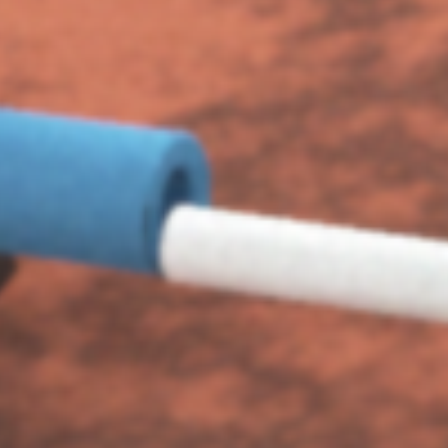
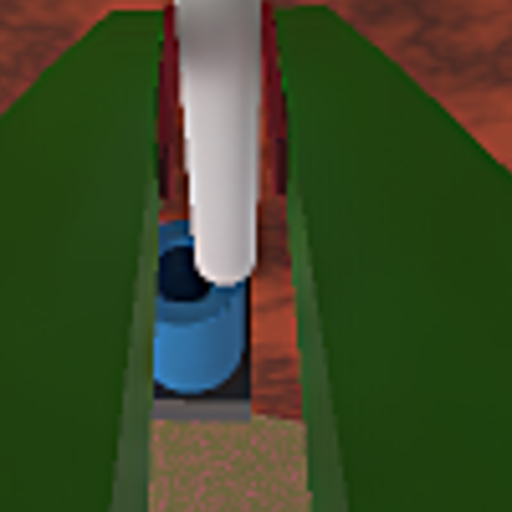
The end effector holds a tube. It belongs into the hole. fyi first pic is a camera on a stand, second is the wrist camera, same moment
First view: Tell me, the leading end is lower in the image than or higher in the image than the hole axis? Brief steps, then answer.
Leading end at (178, 244), hole at (179, 206)
Gap along the axis ≈ 2.8 mm
Pushed straight in, it lands at (158, 241)
Its miss has a component of 38.2 px toward the bottom of the picture
Scale that way ≈ 7.82 px/mm
Offset = 38.2 / 7.82 = 4.9 mm
Answer: lower

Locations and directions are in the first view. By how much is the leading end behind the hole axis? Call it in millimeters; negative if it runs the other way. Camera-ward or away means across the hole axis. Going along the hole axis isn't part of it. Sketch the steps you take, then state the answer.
The first view: leading end at (178, 244), hole at (179, 206)
The second view: leading end at (225, 256), hole at (183, 271)
Let g be the gap along the axis, d the offset away from the first view's camera, and s the offset downward in the first view
s ≈ 4.9 mm
In the first view it looks 0.5 mm out along the axis: 0.9 g + 0.44 d = 0.5
In the second view it looks 6.7 mm across the axis (right is positive): -0.76 d + 0.66 s = 6.7
Solving: g = 2.8 mm, d = -4.6 mm
Answer: -4.6
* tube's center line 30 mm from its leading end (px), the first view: (394, 275)
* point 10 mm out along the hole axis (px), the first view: (249, 215)
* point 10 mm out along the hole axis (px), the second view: (180, 245)
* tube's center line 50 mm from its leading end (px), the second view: (221, 86)
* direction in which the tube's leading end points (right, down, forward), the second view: [0.02, 0.62, 0.78]
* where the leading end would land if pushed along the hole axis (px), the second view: (225, 263)

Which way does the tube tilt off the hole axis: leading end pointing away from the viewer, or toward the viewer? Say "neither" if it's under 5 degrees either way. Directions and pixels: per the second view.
neither
